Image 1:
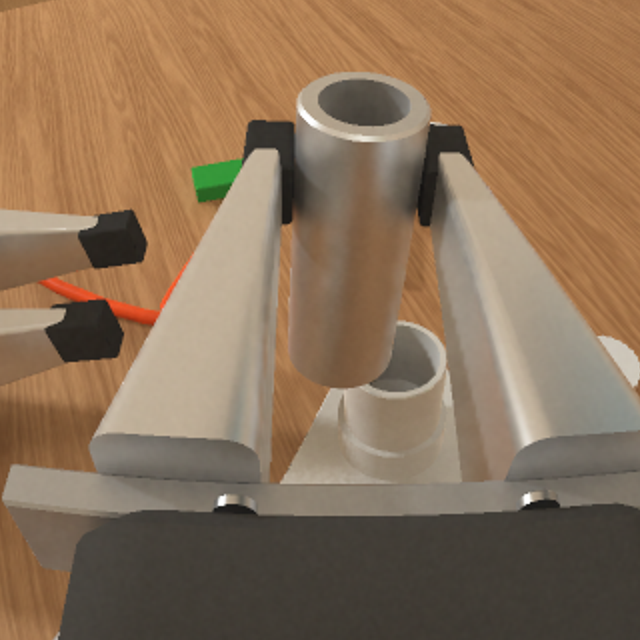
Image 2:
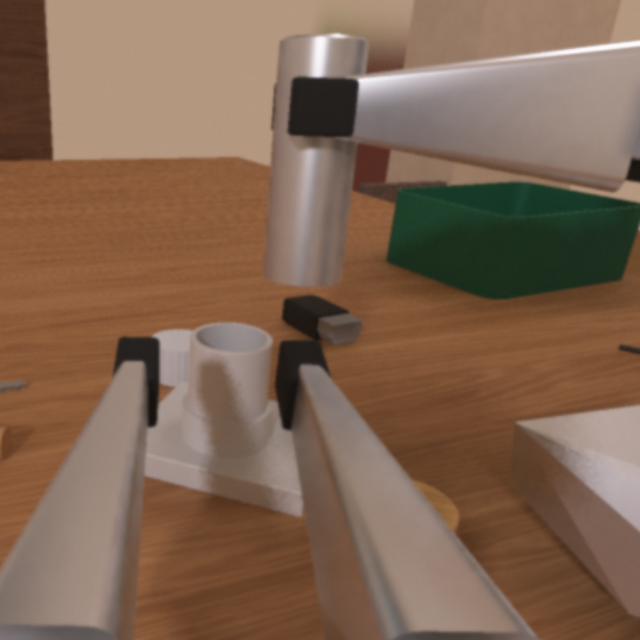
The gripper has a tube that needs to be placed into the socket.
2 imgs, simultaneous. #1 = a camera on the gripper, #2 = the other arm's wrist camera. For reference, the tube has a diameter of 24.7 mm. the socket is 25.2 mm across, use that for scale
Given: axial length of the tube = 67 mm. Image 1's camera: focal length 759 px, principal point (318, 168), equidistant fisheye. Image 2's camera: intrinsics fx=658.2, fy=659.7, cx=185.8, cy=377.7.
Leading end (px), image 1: (339, 348)
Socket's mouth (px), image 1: (395, 357)
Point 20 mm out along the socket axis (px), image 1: (398, 308)
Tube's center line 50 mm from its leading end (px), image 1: (357, 178)
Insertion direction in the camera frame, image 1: [0.03, 0.82, 0.58]
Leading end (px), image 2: (301, 277)
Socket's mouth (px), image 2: (231, 336)
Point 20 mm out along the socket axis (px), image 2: (235, 282)
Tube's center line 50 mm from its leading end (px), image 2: (317, 106)
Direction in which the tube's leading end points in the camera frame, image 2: [-0.03, 0.93, 0.35]
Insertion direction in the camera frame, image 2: [-0.03, 0.90, 0.43]
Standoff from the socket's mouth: 27.0 mm
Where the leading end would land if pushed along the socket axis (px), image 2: (292, 356)
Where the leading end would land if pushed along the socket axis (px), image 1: (341, 414)
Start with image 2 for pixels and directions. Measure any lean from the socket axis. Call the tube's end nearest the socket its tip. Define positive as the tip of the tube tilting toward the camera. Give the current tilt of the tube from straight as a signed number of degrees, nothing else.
4.6
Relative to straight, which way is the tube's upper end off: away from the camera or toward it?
Its upper end is off away from the camera.
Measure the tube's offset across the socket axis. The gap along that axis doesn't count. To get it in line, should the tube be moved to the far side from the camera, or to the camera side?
To the far side from the camera, 12.8 mm.
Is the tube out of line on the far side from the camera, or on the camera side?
On the camera side, 12.8 mm.
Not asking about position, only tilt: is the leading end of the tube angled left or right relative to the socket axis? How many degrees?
Right, 0.7 deg
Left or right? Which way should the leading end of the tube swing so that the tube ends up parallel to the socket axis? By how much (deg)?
Left, 0.7 deg
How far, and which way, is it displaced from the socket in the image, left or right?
21.5 mm right
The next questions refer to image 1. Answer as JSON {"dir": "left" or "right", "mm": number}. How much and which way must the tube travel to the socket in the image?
{"dir": "right", "mm": 14.4}
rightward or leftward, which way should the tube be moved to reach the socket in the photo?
rightward
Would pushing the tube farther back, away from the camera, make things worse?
No
